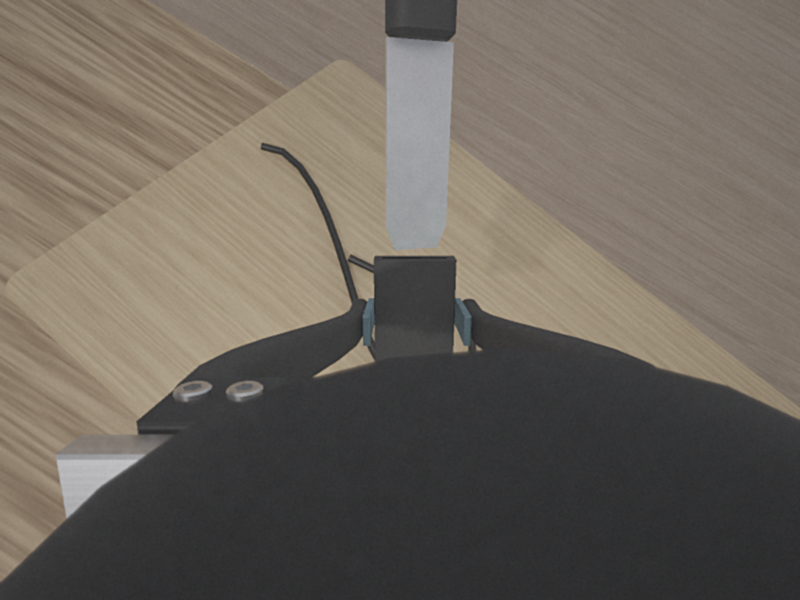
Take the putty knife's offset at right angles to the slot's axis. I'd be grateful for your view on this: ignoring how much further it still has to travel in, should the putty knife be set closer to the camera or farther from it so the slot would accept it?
farther
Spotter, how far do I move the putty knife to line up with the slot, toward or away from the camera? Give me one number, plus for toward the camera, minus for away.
-4.1 mm
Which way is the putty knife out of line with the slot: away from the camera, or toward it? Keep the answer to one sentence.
It is out of line toward the camera.
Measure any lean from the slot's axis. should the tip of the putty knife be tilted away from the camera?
no
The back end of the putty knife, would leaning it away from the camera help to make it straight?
Yes
